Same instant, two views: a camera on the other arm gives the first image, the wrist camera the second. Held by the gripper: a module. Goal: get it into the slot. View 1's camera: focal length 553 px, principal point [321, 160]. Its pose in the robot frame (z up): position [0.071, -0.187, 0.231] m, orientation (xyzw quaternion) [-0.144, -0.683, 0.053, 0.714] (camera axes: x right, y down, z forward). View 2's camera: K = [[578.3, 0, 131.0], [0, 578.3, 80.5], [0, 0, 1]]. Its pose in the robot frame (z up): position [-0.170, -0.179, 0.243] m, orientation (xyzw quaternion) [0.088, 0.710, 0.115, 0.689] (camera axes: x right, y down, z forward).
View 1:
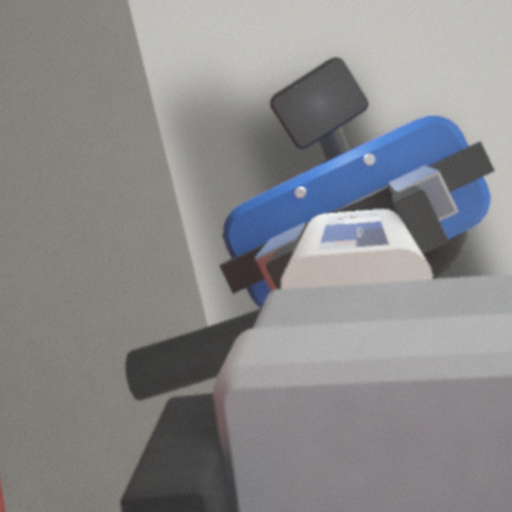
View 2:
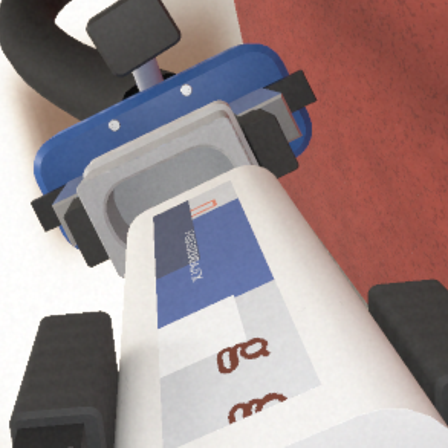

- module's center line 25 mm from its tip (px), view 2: [224, 286]
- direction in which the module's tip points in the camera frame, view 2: [0.02, -0.16, 0.99]
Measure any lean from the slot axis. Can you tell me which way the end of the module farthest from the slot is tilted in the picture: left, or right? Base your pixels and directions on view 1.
Left
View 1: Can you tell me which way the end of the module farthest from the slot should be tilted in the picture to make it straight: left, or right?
Right
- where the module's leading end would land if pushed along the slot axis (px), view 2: [205, 185]
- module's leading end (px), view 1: [356, 290]
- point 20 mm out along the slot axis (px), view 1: [402, 311]
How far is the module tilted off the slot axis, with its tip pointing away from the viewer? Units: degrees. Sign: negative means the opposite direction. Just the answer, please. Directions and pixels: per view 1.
-7
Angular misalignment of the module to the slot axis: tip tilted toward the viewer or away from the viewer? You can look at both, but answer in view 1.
toward
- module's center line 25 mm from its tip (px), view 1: [356, 265]
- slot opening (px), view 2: [172, 199]
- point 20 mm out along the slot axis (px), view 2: [169, 223]
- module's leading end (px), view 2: [207, 225]
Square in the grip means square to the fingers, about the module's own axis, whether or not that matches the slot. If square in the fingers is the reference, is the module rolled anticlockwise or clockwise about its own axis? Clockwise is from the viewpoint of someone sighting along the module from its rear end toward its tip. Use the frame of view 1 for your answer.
anticlockwise
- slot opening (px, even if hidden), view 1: [409, 361]
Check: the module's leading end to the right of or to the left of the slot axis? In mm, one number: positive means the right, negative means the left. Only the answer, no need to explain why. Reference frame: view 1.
-9.7
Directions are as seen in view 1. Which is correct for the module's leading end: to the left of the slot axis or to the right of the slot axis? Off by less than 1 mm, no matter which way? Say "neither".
left
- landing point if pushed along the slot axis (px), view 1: [352, 365]
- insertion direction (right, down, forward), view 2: [0.11, -0.08, 0.99]
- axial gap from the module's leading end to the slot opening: 33.0 mm
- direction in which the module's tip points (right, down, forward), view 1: [-0.05, 0.04, -1.00]
